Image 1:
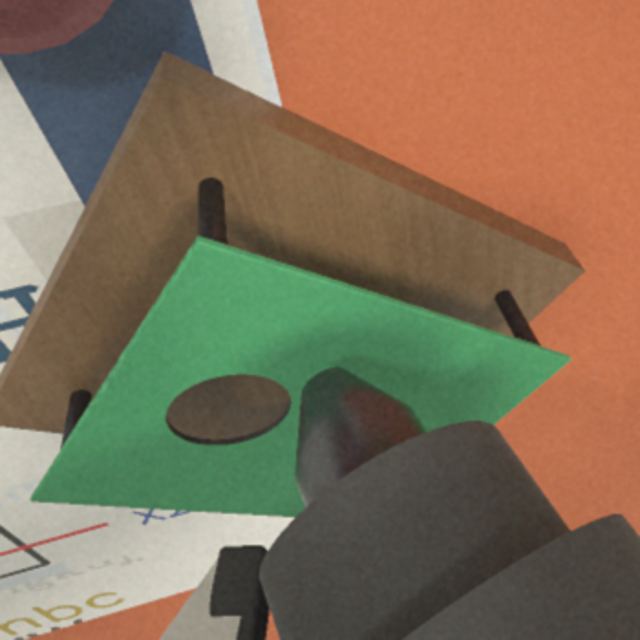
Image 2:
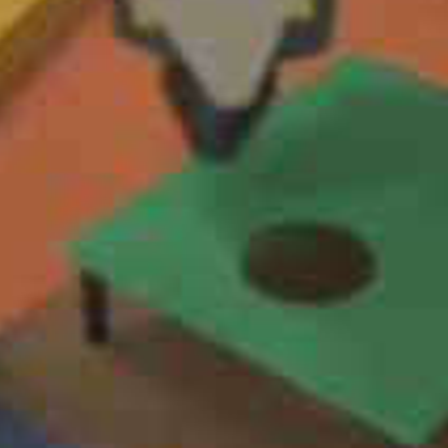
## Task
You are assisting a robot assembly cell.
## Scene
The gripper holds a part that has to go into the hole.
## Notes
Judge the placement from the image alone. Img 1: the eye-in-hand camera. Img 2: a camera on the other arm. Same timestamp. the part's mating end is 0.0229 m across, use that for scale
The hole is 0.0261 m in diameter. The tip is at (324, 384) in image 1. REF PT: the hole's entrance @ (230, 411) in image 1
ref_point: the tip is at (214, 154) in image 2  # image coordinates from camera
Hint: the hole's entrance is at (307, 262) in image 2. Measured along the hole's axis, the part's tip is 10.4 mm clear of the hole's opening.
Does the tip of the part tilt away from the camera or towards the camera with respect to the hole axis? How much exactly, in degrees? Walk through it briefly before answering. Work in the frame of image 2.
If it were straight, the part would be seen about 56° from end-on
It's seen about 70° from end-on
Its tail end leans 70 - 56 = 14° away from the camera, so its tip points towards the camera
=> Towards, 14°

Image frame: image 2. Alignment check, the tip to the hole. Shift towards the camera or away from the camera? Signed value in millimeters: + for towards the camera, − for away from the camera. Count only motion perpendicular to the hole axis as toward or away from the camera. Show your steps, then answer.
Image 2: tip at (214, 154), hole at (307, 262)
Image 1: tip at (324, 384), hole at (230, 411)
Let g be the gap along the axis, d the offset away from image 2's camera, and s the offset to the right in image 2
s ≈ -18.2 mm
In image 2 it looks 20.2 mm out along the axis: 0.79 g + 0.62 d + 0.03 s = 20.2
In image 1 it looks 17.2 mm across the axis (right is positive): 0.99 d + 0.15 s = 17.2
Solving: g = 10.5 mm, d = 20.1 mm
=> +20.1

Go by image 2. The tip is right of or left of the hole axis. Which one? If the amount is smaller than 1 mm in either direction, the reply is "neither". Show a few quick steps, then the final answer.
Tip at (214, 154), hole at (307, 262)
Gap along the axis ≈ 10.4 mm
Pushed straight in, it lands at (214, 197)
Its miss has a component of 94.0 px left
Scale that way ≈ 5.16 px/mm
Offset = 94.0 / 5.16 = 18.2 mm
=> Left

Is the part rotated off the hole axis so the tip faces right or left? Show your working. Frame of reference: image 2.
Tip at (214, 154)
10 mm back along its center line: (217, 105)
If it were straight, that would be at (214, 110)
The difference has a component of 2.5 px right
At about 5.22 px/mm, that's 2.5 / 5.22 = 0.5 mm
Its tail end leans asin(0.5 / 10) = 3° that way, so its tip points left
=> Left
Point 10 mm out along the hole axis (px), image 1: (232, 456)
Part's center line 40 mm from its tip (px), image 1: (442, 614)
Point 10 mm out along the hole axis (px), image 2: (309, 219)
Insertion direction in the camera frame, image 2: [-0.01, 0.79, 0.61]
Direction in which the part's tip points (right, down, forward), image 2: [-0.07, 0.92, 0.40]
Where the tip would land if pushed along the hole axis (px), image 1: (315, 339)
